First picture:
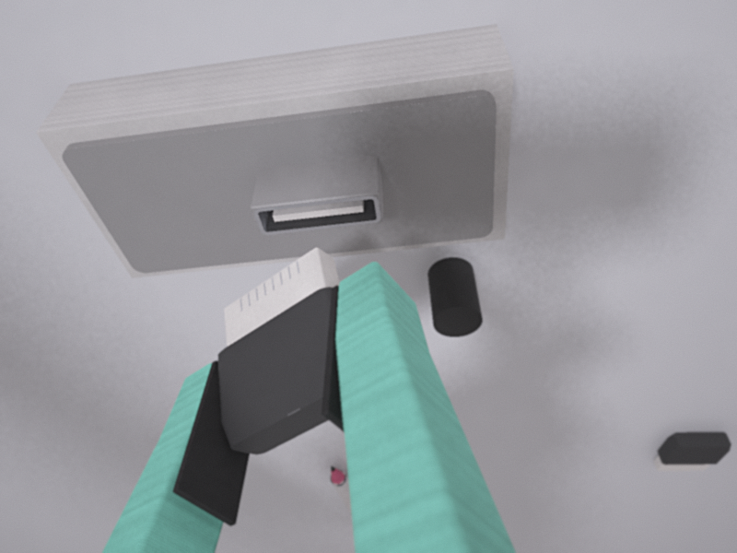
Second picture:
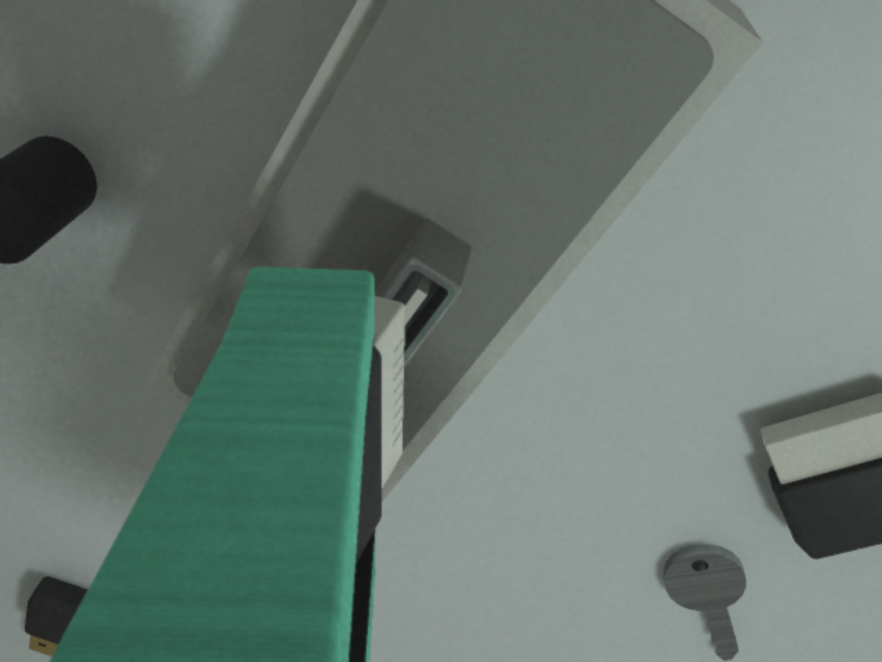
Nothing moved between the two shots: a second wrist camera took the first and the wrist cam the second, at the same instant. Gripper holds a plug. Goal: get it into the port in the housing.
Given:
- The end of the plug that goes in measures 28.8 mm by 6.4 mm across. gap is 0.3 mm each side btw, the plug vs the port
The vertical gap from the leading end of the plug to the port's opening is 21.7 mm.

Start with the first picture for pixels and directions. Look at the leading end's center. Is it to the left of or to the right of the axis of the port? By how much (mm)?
Left, 8 mm
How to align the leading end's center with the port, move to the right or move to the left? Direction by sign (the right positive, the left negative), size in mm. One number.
8
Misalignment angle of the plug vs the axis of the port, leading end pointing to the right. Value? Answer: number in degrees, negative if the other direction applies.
-12
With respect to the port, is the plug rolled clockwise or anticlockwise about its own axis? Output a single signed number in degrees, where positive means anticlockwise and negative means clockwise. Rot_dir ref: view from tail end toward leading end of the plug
28
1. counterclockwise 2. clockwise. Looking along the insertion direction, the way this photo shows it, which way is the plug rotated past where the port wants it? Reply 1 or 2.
1
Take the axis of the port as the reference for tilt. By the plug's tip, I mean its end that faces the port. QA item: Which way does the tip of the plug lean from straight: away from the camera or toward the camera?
The tip leans 4° toward the camera.
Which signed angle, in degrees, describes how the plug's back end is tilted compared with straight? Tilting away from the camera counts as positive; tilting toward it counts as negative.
+4°
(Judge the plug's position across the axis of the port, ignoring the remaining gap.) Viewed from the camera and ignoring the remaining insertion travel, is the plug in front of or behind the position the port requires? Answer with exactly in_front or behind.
behind
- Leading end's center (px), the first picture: x=277, y=283
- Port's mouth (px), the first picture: x=317, y=215
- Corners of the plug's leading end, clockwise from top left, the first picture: x=223, y=308, x=316, y=246, x=334, y=258, x=243, y=317
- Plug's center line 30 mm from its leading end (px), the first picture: x=295, y=403
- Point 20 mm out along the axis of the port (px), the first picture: x=313, y=273
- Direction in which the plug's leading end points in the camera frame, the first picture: [-0.21, -0.78, 0.59]
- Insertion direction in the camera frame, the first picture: [-0.01, -0.73, 0.68]
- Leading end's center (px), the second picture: x=383, y=378
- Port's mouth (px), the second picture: x=386, y=342
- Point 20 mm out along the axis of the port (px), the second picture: x=361, y=409
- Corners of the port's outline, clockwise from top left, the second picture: x=413, y=268, x=450, y=291, x=362, y=408, x=328, y=388
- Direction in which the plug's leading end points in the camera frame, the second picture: [0.35, -0.55, 0.76]
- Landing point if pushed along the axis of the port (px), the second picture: x=409, y=306
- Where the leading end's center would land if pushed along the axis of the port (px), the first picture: x=286, y=220
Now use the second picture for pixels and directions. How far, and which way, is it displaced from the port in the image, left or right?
1 mm right
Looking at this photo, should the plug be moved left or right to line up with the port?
It should be moved left.
